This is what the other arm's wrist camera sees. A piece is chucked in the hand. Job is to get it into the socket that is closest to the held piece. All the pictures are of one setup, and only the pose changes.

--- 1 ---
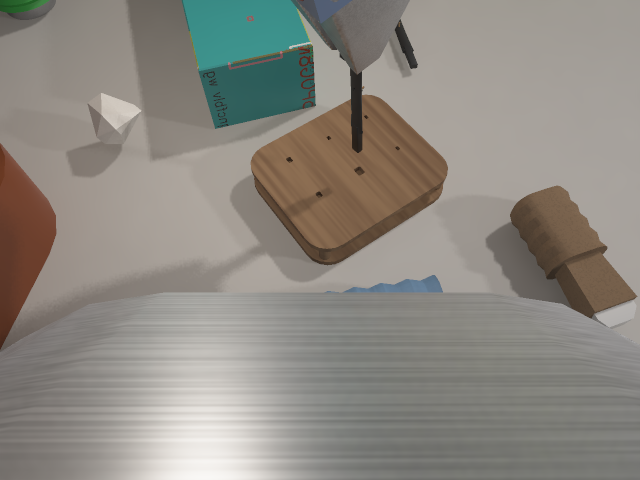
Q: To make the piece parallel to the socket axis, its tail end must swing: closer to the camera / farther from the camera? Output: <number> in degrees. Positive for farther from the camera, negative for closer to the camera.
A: -1

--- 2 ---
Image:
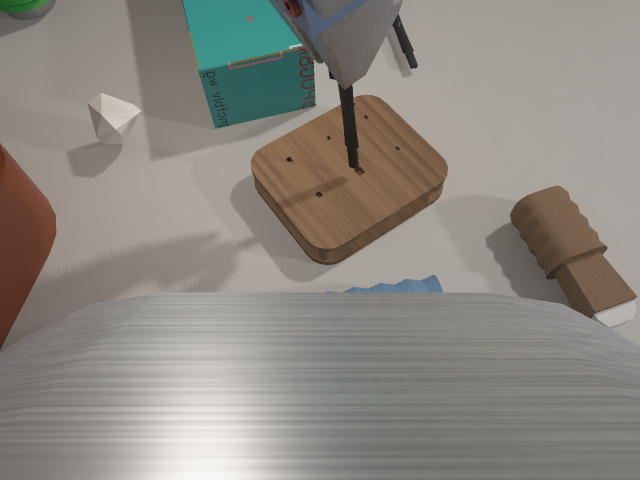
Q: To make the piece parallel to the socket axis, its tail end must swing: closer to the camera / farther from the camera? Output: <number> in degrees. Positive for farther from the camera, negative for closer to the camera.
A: -7

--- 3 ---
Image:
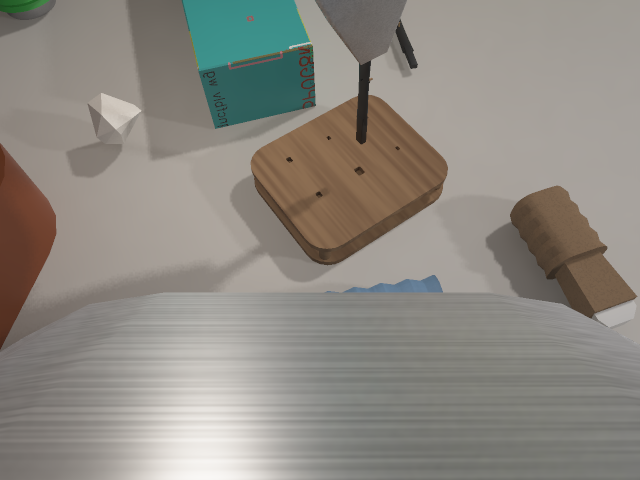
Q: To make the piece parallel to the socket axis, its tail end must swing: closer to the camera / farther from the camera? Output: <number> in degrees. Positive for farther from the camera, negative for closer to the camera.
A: 0

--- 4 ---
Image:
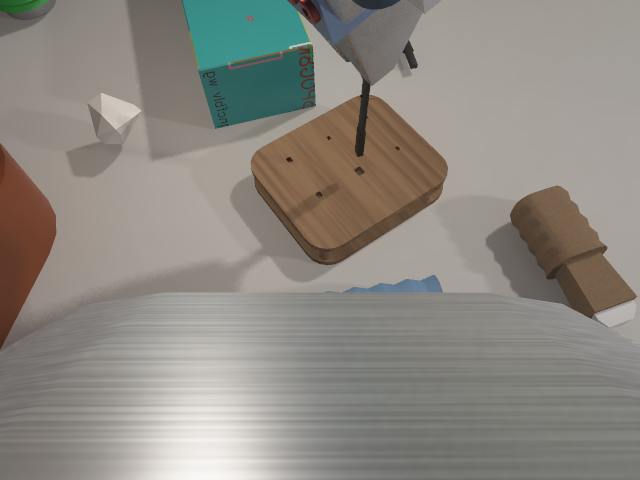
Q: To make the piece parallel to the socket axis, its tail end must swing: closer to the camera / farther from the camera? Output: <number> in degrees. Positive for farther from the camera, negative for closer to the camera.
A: +1

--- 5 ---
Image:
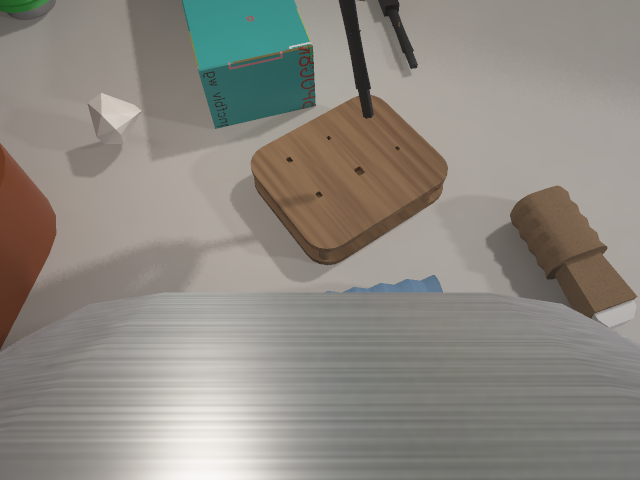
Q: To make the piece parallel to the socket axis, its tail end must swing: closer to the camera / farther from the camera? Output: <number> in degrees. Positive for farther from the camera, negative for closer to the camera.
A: -17

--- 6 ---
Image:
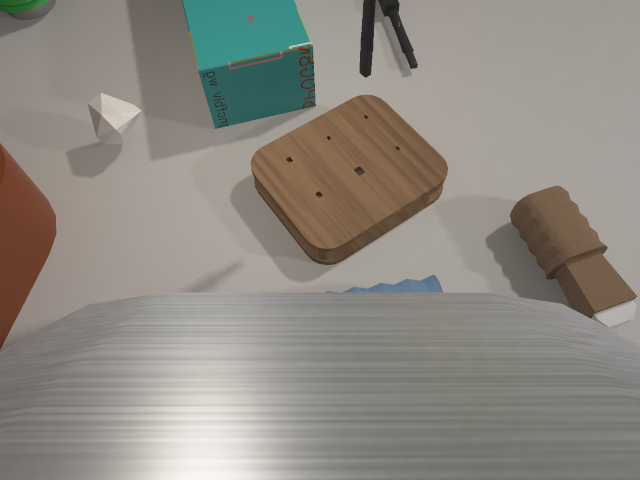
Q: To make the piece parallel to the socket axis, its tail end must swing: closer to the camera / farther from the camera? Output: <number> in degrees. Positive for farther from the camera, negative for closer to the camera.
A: 0

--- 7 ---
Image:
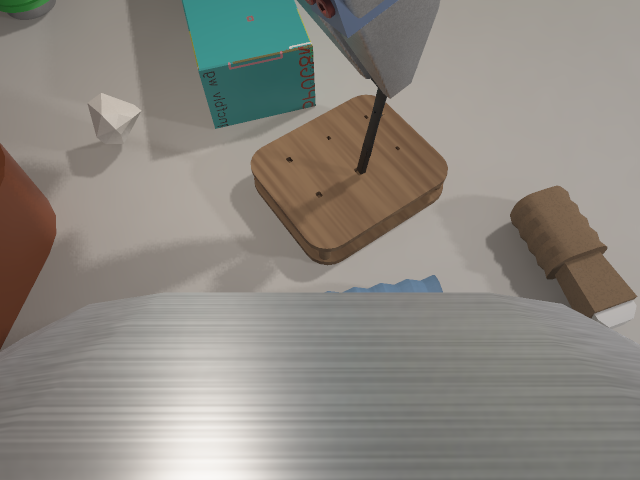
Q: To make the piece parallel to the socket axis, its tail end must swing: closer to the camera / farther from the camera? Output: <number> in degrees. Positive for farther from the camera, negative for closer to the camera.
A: -6

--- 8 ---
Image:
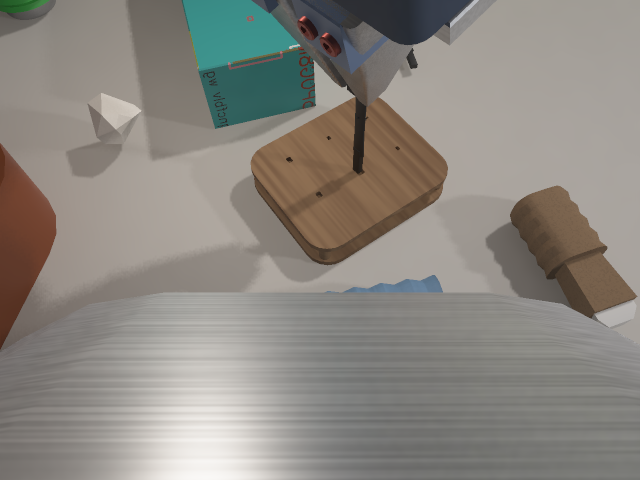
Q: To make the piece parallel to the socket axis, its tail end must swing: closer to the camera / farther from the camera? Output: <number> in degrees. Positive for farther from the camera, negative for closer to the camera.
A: -1
